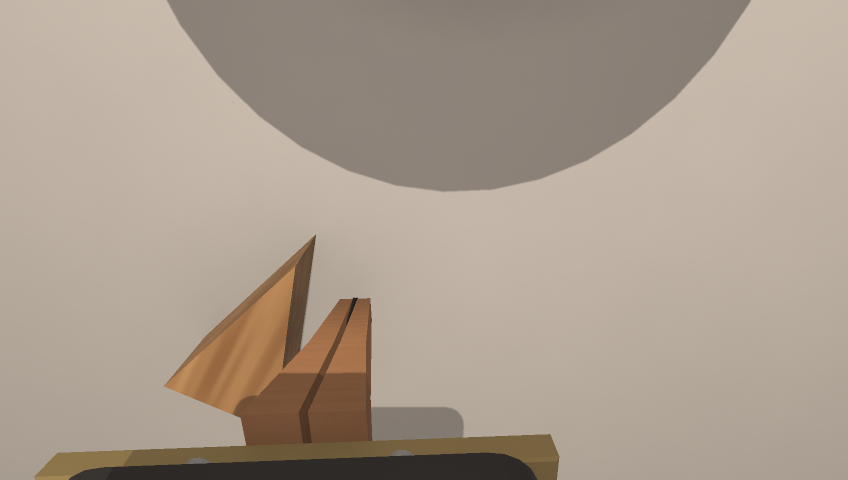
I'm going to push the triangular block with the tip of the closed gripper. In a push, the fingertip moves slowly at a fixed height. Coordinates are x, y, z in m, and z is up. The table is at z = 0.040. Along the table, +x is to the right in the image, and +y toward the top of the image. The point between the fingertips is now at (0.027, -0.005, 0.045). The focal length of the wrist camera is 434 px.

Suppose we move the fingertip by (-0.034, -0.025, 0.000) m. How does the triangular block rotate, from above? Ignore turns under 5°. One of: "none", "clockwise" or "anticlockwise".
clockwise

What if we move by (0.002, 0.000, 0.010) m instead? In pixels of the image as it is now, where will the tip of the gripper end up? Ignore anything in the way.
(358, 322)

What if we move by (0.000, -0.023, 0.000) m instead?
(359, 366)

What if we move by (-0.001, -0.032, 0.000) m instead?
(356, 387)
